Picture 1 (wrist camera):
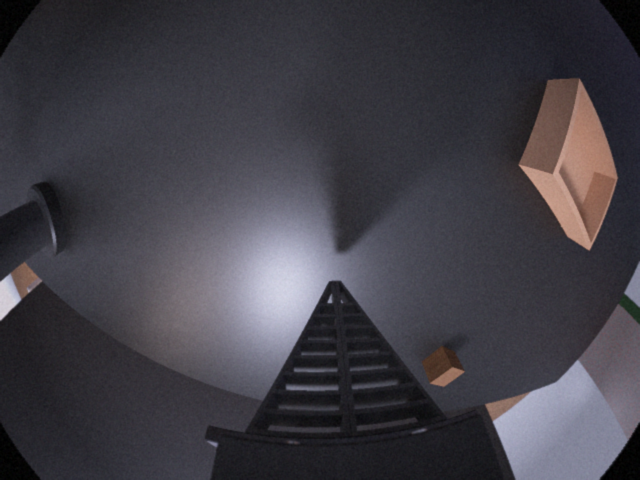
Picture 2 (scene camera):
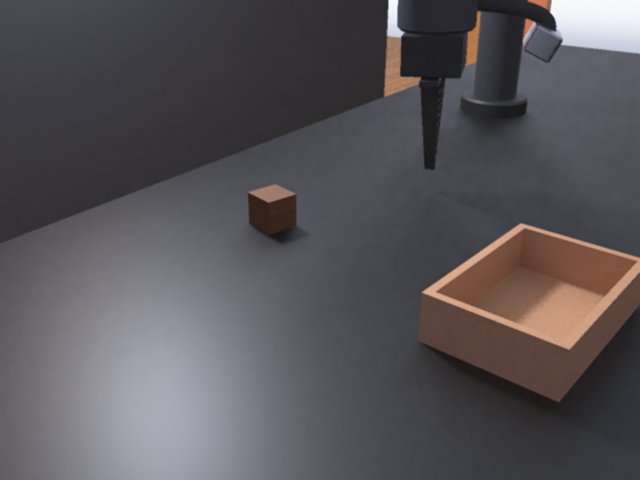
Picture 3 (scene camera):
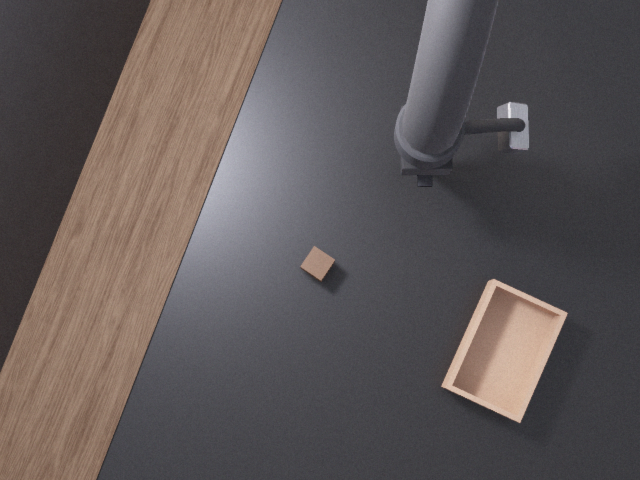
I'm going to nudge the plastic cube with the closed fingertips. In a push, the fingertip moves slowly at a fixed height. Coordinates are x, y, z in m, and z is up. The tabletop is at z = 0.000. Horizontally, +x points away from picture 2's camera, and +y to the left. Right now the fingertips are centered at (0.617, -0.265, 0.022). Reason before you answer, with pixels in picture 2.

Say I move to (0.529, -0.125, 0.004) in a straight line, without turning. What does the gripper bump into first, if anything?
Path of the gripper's tip: (429, 168) to (282, 221)
Height above the table: 0.022 m to 0.004 m
After 0.144 m, a finger hits the plastic cube at (293, 192).
Answer: The plastic cube
